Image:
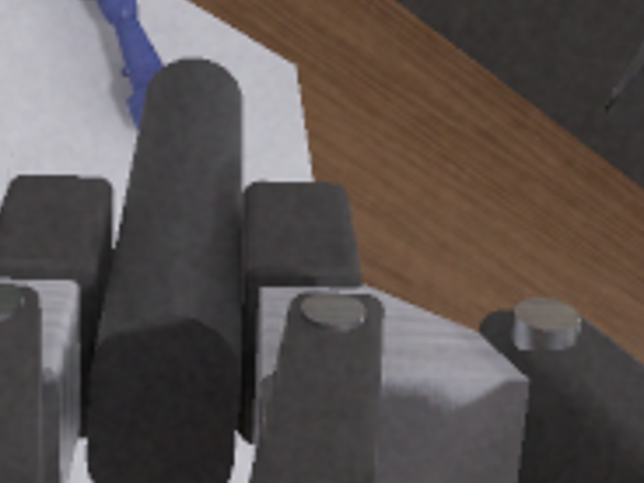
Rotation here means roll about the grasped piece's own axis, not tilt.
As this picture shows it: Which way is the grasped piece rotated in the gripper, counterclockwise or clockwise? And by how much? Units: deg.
Clockwise, 3.0°

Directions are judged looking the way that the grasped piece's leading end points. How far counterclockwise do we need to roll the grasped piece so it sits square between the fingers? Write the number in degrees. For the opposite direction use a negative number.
3.0

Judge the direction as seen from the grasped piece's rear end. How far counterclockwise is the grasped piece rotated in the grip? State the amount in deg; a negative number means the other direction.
-3.0
